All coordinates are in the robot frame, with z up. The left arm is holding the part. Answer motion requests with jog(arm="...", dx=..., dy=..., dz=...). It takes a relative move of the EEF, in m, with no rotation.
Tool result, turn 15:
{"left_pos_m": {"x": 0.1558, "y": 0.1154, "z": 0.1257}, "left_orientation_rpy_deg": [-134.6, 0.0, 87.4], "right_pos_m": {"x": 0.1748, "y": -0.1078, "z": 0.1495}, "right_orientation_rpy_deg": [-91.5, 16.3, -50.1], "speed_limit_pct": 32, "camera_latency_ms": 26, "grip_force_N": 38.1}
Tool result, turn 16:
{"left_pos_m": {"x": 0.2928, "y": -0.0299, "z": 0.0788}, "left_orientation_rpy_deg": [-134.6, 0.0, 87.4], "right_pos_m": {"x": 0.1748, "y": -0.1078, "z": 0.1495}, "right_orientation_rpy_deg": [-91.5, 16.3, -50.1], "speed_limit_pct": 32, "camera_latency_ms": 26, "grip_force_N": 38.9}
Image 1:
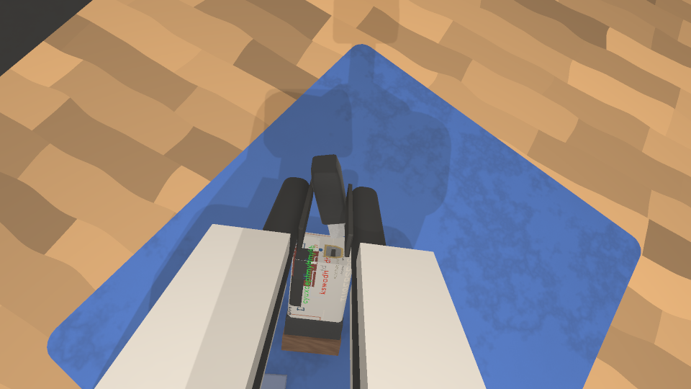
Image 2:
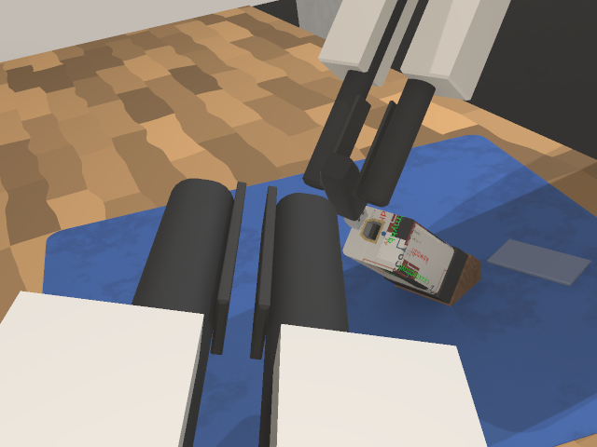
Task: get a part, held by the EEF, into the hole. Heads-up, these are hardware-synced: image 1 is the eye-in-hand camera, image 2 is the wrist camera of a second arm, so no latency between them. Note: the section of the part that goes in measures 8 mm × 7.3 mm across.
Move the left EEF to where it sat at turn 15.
jog(arm="left", dx=-0.1370, dy=0.1453, dz=0.0469)
